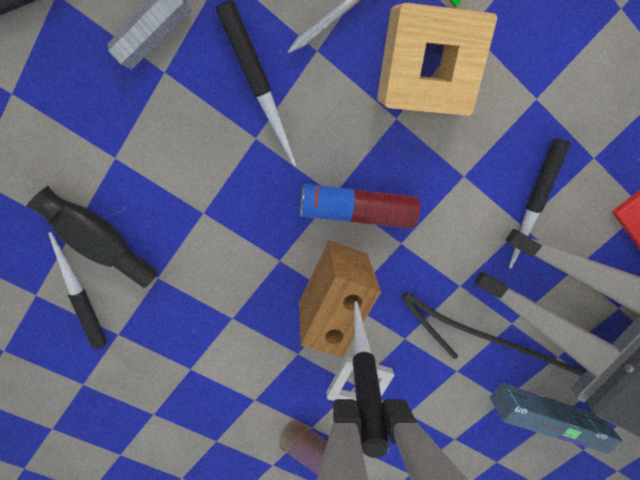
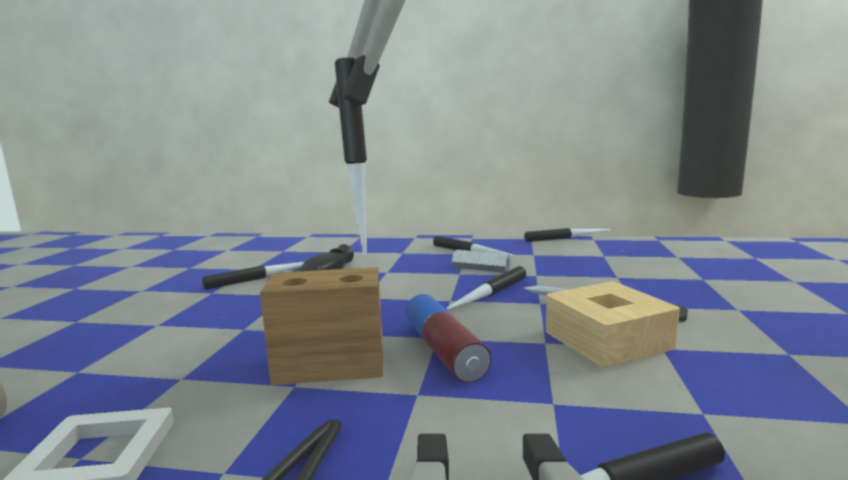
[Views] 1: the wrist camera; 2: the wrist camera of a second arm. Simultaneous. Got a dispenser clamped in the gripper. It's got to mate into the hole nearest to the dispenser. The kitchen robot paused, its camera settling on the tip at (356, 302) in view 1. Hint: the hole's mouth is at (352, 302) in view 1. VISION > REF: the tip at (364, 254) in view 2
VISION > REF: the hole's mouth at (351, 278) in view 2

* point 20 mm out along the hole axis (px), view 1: (358, 326)
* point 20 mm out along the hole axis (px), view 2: (348, 234)
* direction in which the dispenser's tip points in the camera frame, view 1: [0.00, -0.45, 0.89]

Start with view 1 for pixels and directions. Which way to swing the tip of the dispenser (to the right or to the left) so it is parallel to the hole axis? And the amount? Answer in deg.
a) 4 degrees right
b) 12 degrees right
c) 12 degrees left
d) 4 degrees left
d

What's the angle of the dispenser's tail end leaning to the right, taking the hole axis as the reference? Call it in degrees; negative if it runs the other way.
-4
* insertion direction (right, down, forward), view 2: [0.03, 0.97, 0.24]
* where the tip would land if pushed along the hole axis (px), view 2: (366, 275)

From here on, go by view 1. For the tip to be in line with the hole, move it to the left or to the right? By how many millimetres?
left, 1.7 mm

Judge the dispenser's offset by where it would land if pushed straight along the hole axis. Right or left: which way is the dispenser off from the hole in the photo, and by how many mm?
Right, 1.7 mm
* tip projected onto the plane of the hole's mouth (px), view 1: (353, 291)
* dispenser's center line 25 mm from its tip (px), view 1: (360, 335)

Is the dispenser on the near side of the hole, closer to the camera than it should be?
Yes

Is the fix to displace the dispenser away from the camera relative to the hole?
Yes

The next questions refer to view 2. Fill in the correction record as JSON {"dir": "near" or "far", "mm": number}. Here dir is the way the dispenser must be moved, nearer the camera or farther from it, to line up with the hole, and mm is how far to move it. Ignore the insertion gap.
{"dir": "near", "mm": 2.2}

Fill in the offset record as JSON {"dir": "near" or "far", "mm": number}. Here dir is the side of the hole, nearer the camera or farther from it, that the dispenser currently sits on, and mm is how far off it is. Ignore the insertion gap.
{"dir": "far", "mm": 2.2}
